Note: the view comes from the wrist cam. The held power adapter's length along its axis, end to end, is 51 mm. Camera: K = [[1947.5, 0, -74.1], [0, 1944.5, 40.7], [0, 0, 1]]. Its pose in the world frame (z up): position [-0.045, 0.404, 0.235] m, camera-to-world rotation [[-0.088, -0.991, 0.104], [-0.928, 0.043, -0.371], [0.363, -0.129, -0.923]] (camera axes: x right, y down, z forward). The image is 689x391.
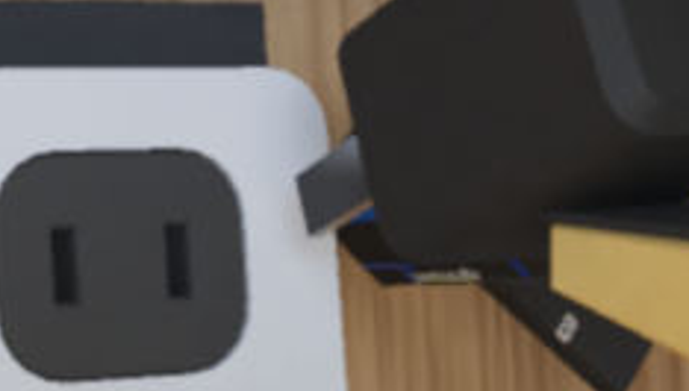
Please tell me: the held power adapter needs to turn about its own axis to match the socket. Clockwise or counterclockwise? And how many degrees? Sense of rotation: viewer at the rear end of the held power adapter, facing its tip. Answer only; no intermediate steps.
0 degrees

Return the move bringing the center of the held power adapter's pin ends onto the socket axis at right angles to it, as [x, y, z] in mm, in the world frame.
[-3.6, 20.4, 0.0]

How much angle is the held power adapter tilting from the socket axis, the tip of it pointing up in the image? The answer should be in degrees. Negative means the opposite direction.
-16

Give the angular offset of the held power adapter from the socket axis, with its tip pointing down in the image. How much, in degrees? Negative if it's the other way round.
16

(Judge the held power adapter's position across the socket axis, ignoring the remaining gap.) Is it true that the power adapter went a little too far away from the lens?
Yes

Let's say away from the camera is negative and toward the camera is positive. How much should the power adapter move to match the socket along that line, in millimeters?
+20.3 mm

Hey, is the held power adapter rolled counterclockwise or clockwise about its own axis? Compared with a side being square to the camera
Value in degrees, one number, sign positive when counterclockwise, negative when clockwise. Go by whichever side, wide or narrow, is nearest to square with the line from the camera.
-25

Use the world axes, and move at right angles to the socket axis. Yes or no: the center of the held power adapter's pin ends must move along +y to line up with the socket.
Yes

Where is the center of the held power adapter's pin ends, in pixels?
(361, 206)

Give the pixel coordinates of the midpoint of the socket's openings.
(124, 263)

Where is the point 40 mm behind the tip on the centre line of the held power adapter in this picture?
(618, 44)

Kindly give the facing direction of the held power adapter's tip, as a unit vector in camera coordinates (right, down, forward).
[-0.33, 0.40, 0.85]

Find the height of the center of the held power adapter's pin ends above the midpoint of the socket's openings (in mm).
12.3 mm

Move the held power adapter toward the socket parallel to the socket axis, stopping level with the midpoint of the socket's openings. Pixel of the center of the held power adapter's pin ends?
(294, 212)
